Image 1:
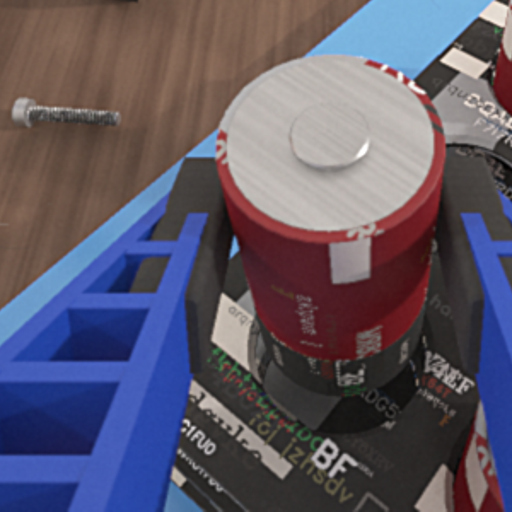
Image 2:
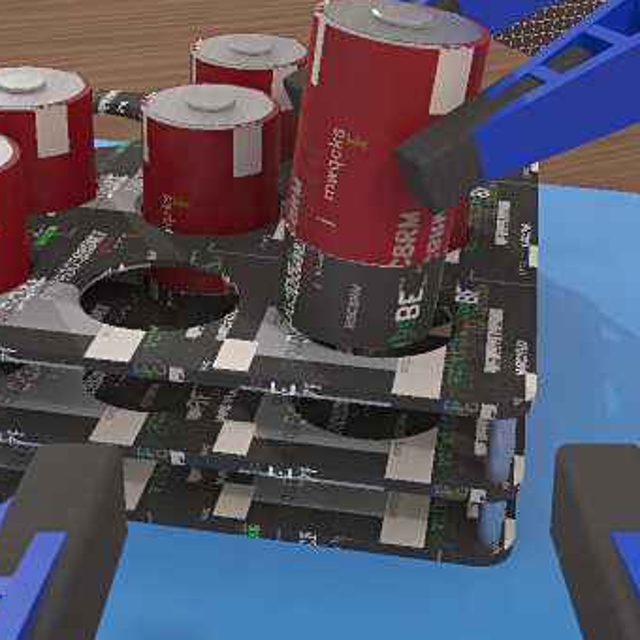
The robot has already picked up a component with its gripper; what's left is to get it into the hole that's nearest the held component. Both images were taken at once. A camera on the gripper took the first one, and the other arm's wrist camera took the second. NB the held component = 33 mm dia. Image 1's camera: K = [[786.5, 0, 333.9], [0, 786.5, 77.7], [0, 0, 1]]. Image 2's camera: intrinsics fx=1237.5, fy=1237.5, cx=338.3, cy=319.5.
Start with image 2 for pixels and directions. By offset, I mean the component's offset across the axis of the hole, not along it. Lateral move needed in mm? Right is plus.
5 mm
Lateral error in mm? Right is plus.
-5 mm
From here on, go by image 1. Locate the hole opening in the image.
x=340, y=343
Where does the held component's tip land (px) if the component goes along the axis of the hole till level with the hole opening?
x=340, y=317
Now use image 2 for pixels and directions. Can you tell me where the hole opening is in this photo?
x=375, y=312
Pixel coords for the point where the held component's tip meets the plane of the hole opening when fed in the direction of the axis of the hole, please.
x=353, y=318
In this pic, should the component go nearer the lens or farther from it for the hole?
Farther
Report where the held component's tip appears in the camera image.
x=353, y=311
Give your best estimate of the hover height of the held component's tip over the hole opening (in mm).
2
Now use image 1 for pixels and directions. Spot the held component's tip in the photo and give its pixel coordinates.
x=340, y=313
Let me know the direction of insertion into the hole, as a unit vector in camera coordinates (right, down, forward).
[0.00, 0.71, 0.70]
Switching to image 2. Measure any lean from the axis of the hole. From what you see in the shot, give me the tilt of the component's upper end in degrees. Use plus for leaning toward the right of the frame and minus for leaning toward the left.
5°
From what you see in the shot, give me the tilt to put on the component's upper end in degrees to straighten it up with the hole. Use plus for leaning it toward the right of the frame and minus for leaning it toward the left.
-5°
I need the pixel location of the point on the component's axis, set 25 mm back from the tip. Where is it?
x=372, y=200
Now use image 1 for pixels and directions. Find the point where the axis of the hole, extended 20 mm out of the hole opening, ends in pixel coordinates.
x=341, y=291
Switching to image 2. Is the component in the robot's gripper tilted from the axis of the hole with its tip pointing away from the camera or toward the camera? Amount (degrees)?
1° toward
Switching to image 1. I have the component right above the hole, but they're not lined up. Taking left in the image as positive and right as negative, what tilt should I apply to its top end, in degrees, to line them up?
-2°
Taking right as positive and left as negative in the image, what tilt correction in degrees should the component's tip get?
-2°
